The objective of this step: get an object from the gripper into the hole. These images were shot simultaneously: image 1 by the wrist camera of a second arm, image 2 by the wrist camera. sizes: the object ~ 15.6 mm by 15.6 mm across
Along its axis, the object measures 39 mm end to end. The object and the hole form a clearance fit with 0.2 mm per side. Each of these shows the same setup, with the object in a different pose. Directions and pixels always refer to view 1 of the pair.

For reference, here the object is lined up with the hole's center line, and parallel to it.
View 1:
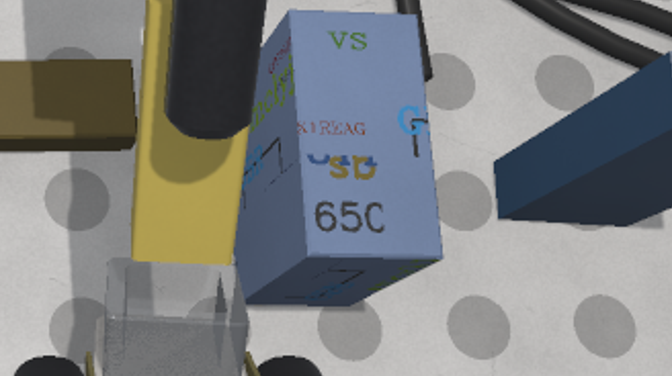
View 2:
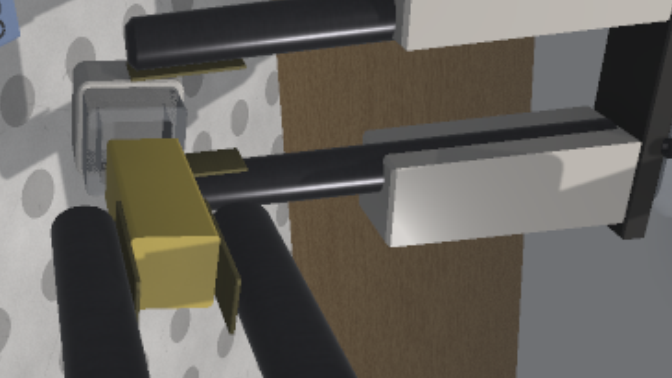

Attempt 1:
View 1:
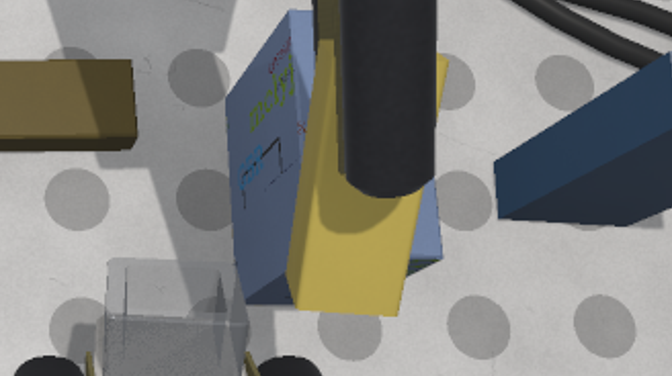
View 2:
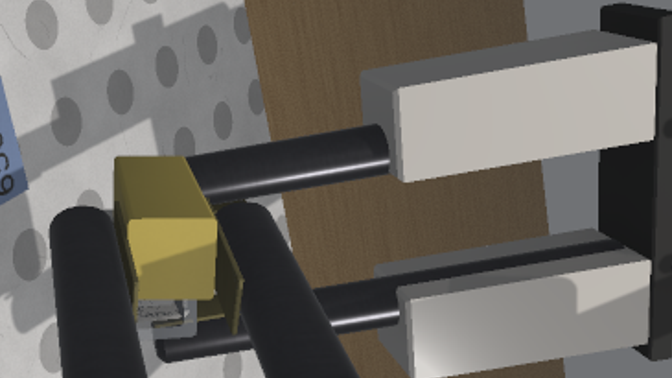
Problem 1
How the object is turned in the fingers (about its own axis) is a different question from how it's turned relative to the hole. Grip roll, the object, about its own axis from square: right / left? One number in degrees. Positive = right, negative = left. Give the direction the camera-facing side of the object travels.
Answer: 0
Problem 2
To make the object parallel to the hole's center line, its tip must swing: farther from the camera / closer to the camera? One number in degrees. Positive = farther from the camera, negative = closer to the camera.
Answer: 4
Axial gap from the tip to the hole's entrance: 0.7 mm

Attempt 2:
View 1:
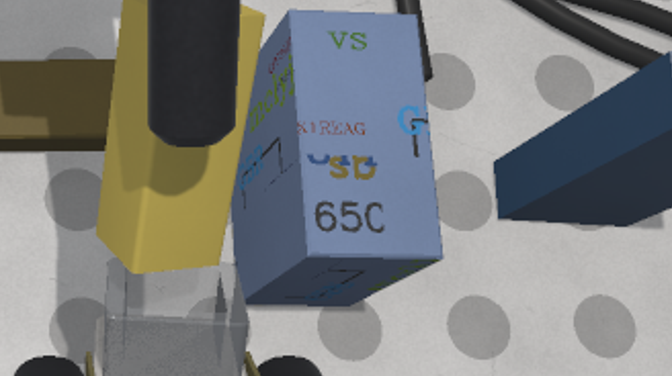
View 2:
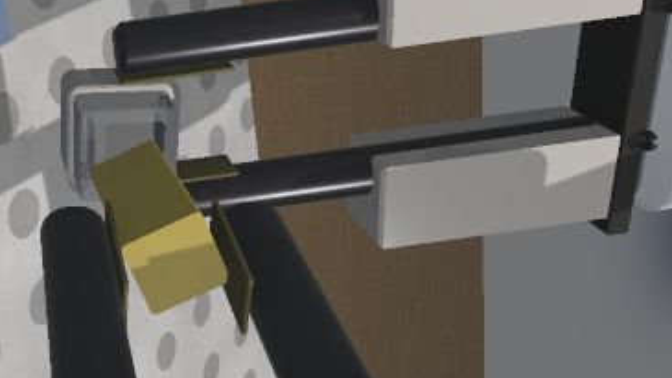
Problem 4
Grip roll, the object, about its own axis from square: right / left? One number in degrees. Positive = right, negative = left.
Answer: 25
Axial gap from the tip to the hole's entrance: 7.0 mm

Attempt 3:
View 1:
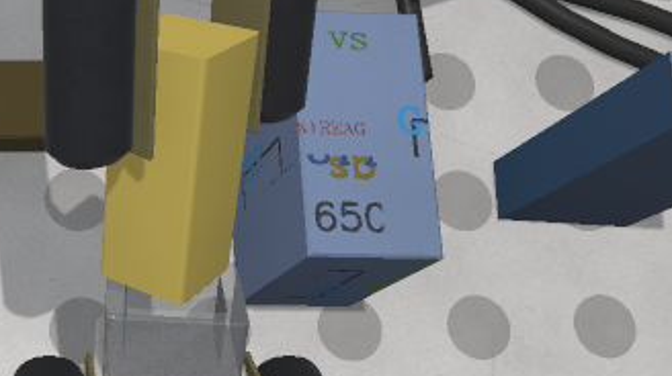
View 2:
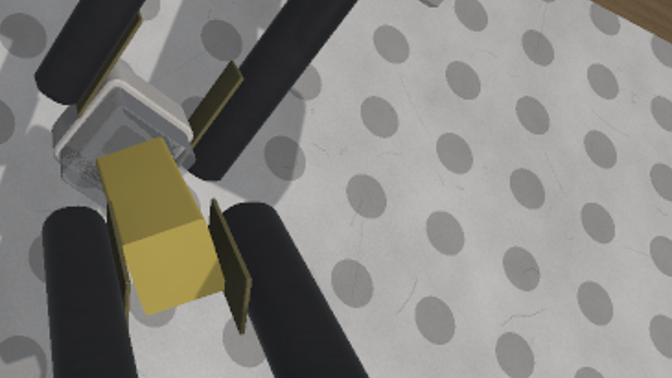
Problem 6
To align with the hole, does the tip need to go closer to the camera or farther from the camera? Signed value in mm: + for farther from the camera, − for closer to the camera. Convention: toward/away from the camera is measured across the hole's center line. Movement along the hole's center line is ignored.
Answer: 0.9
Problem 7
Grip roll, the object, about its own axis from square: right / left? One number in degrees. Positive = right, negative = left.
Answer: 19
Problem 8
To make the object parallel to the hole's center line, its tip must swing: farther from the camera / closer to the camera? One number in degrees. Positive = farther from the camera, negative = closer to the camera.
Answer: -4
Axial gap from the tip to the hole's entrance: 3.5 mm

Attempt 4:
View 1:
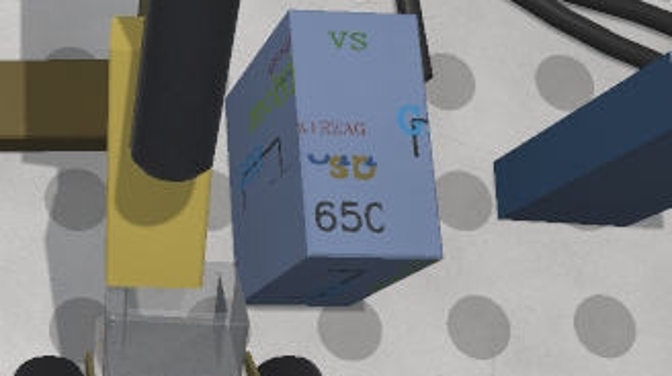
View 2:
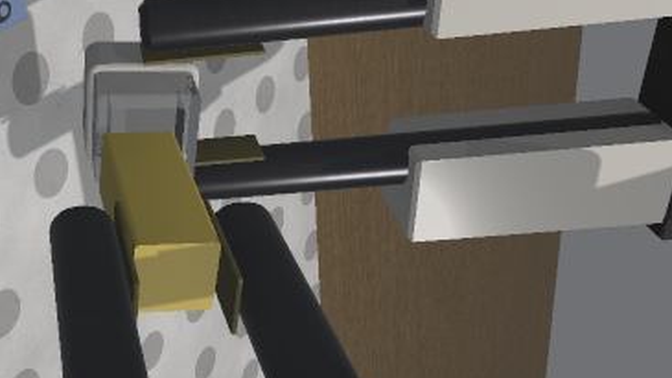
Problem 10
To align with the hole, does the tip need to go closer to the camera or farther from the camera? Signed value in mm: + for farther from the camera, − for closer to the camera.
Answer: -2.2
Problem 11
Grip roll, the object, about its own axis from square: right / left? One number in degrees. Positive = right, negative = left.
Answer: -1
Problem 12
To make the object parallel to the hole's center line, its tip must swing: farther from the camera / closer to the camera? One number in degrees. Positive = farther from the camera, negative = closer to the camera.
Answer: -5
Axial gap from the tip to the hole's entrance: 3.3 mm

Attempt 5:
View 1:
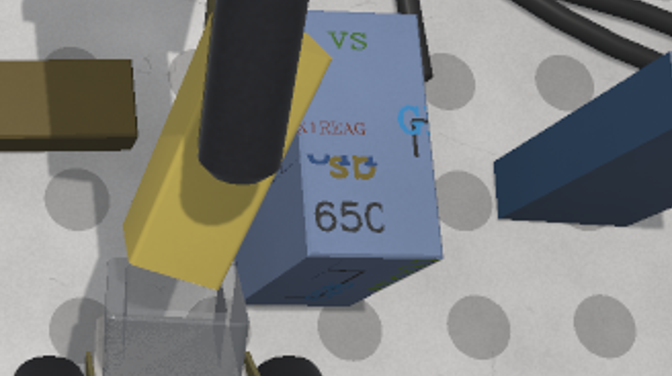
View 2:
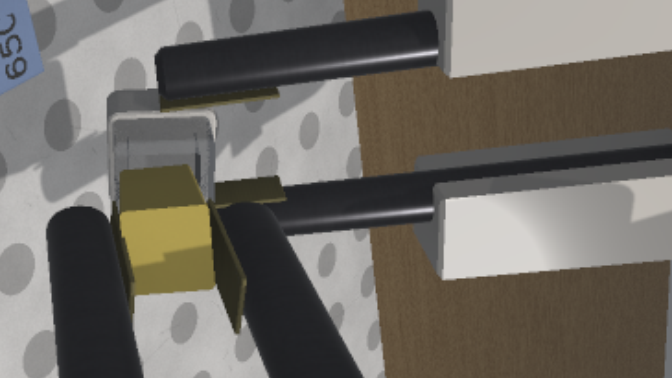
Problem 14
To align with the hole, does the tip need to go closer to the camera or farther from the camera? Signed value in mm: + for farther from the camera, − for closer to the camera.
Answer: -1.7
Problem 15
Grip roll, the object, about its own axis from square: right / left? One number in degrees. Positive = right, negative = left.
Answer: 6
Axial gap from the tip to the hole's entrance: 5.0 mm
